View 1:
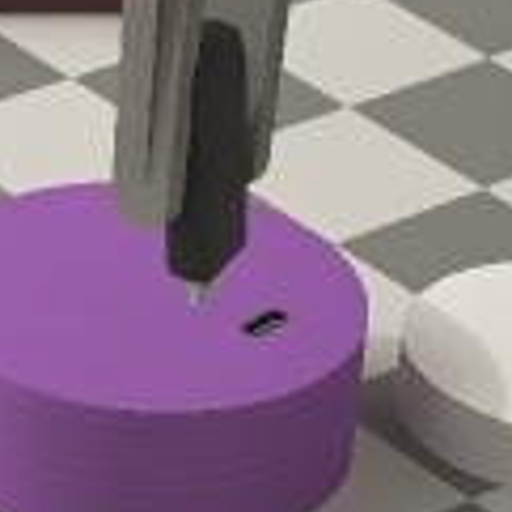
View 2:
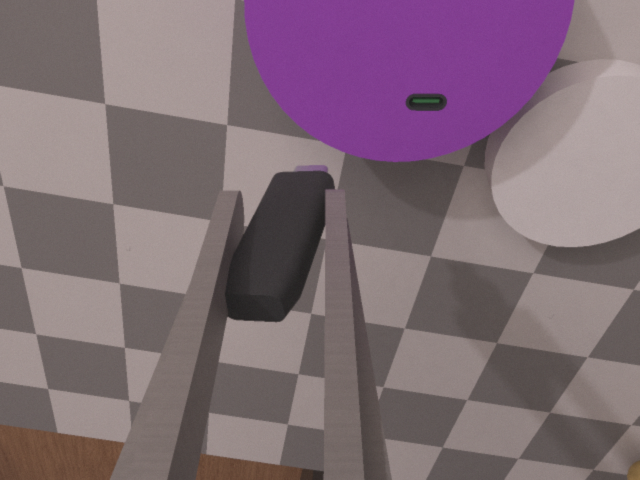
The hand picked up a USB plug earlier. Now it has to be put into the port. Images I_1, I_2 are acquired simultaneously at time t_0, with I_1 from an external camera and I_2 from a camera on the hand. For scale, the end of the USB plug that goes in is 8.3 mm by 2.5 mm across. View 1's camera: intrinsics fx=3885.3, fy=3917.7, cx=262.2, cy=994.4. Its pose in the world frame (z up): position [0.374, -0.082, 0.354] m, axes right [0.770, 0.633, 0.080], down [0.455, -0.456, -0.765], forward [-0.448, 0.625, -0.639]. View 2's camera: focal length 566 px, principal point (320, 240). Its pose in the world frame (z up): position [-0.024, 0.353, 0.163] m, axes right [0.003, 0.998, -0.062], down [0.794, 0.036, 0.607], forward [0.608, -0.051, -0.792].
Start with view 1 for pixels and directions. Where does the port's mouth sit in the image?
(265, 322)
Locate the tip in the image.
(206, 293)
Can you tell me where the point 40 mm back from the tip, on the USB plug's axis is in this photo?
(206, 77)
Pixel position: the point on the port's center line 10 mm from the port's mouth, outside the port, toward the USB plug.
(270, 268)
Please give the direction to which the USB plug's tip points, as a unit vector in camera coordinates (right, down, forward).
[-0.01, 0.67, 0.74]
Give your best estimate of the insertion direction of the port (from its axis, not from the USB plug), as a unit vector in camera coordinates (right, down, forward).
[-0.08, 0.76, 0.64]
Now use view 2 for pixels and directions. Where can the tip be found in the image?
(311, 169)
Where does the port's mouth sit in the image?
(426, 102)
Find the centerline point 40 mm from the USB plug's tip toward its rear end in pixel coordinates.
(262, 284)
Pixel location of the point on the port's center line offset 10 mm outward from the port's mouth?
(429, 119)
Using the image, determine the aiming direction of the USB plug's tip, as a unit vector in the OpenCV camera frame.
[0.21, -0.62, 0.75]
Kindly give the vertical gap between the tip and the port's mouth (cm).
2.0 cm
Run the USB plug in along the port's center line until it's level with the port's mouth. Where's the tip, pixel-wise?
(317, 130)
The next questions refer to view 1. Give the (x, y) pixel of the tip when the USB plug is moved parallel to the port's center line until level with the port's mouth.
(197, 404)
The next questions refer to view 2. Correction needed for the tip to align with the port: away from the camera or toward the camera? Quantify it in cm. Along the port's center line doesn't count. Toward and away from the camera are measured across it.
toward, 0.7 cm
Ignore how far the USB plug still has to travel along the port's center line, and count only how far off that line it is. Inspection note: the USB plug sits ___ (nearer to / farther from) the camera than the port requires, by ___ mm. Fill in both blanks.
Farther from, 7 mm
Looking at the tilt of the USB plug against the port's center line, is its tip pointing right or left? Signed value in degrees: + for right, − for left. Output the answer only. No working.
9
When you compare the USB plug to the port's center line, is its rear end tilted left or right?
left
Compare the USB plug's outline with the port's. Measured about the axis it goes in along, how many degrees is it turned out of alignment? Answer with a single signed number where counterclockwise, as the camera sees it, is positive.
+8 degrees
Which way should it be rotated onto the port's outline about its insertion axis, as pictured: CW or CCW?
CW
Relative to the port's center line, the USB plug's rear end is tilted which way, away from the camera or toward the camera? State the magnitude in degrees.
away, 1°
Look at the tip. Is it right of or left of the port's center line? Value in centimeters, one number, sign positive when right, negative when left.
-2.8
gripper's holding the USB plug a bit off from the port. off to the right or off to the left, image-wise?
to the left
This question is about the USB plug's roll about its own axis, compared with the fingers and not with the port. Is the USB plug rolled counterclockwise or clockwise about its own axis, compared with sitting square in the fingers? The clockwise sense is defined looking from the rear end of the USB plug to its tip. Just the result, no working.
counterclockwise
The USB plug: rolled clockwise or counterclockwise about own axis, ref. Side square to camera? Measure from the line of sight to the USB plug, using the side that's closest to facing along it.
counterclockwise
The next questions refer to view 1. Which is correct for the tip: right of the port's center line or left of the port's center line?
left
